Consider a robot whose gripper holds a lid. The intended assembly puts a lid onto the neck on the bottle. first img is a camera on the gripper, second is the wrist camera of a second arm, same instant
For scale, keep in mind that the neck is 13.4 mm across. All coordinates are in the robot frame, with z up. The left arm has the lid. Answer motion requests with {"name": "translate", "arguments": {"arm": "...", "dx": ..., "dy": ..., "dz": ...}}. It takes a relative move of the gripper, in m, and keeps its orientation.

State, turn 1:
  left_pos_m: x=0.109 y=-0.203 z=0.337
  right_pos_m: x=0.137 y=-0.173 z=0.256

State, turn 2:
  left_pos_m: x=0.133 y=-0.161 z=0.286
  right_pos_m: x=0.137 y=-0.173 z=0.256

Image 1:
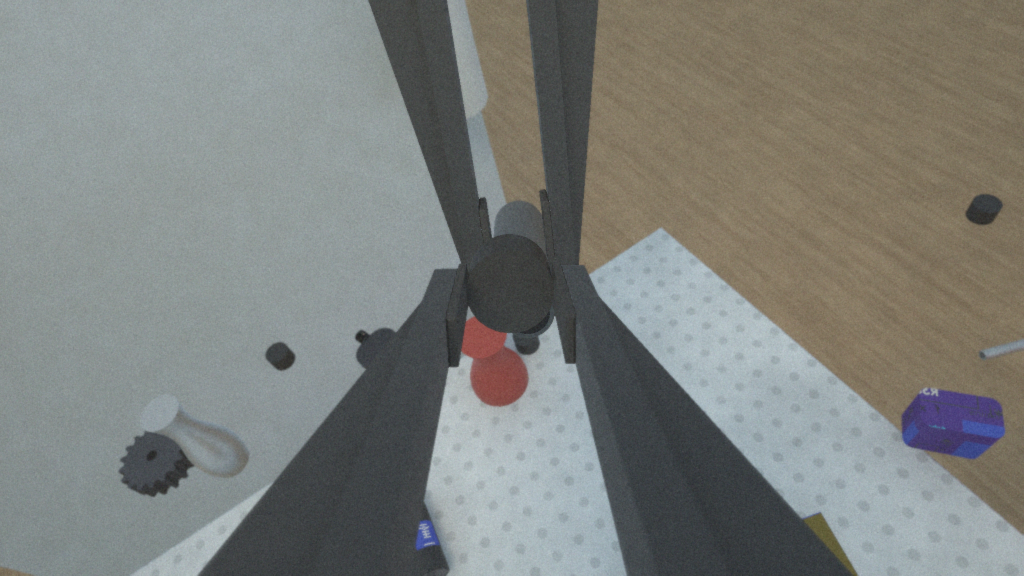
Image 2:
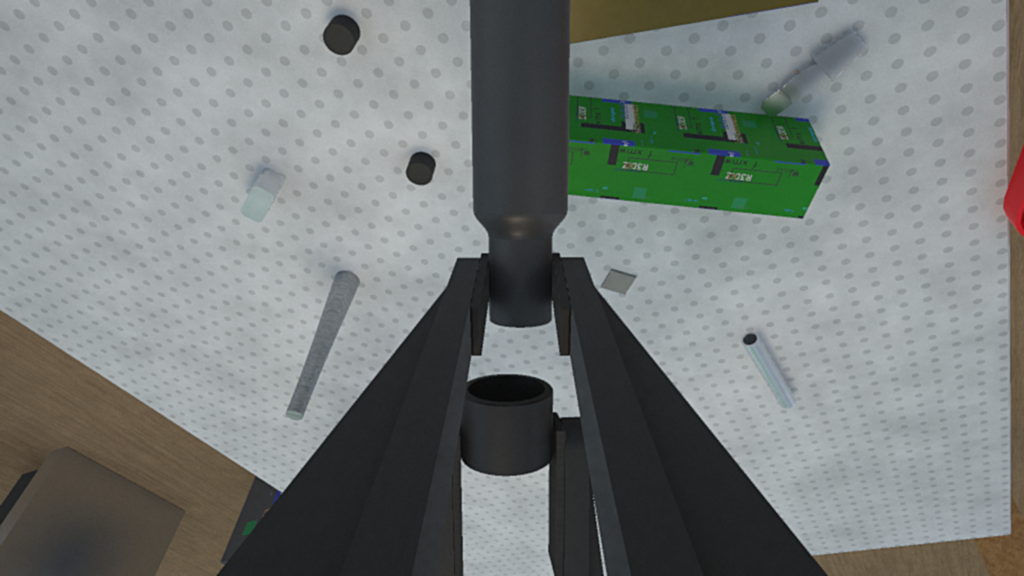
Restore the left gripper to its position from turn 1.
{"name": "translate", "arguments": {"arm": "left", "dx": -0.024, "dy": -0.042, "dz": 0.051}}

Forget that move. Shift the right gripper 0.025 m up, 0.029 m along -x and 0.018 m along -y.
{"name": "translate", "arguments": {"arm": "right", "dx": -0.029, "dy": -0.018, "dz": 0.025}}
